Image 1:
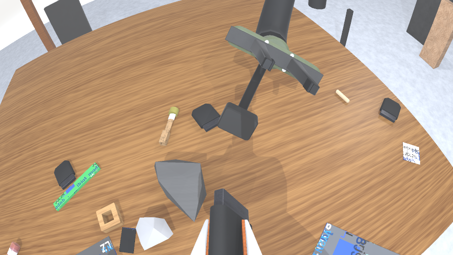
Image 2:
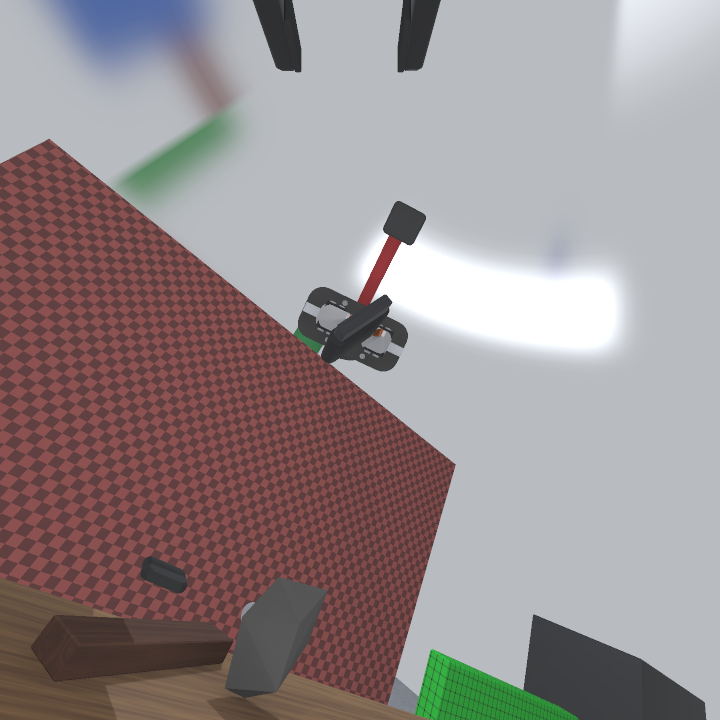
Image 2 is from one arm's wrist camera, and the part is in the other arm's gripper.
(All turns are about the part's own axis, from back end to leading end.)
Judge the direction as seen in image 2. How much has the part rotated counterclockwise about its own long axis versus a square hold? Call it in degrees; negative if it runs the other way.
-29
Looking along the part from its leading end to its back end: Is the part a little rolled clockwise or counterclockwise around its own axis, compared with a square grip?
clockwise
